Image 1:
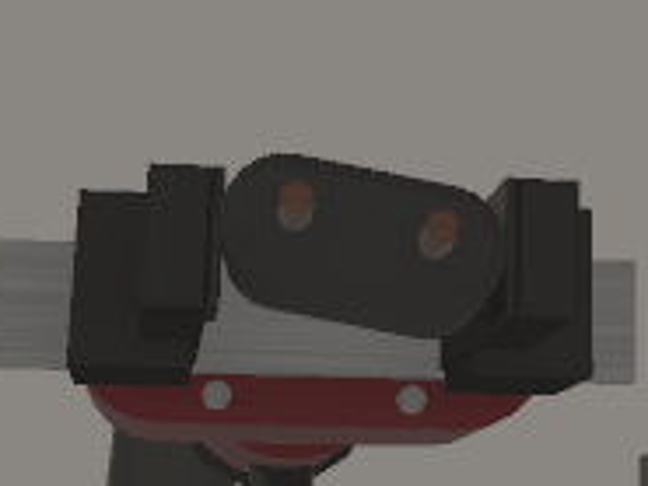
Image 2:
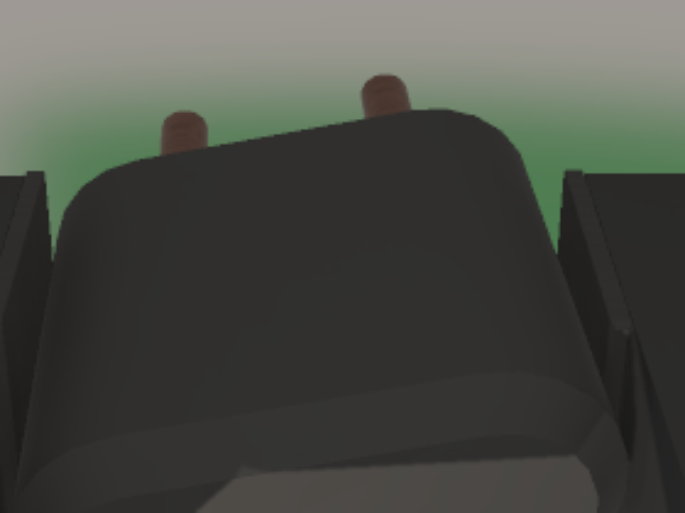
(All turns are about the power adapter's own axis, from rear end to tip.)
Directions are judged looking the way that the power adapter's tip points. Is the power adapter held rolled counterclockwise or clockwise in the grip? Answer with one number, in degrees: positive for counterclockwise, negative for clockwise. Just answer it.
10
